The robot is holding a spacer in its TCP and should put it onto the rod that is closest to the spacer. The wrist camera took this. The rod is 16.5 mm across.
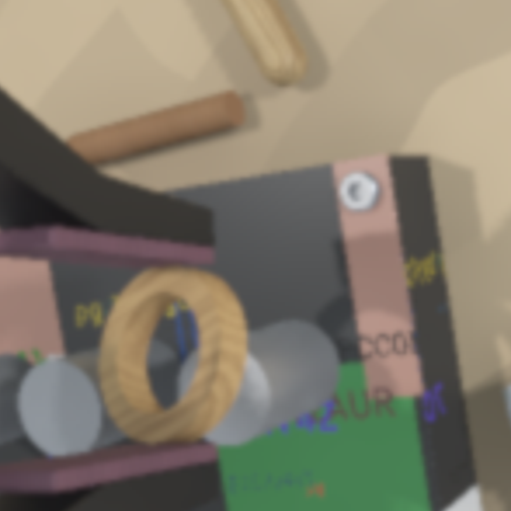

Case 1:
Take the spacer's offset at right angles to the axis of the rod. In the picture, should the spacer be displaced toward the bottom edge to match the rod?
Yes
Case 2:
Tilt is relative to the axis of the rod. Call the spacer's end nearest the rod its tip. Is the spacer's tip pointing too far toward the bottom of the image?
Yes
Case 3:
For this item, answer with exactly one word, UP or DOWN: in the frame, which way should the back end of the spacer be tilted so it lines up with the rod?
DOWN
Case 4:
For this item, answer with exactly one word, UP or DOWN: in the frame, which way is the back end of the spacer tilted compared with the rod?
UP
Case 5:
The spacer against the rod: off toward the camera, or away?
toward the camera
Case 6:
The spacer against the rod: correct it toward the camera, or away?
away
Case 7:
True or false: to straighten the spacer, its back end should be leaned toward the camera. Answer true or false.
true
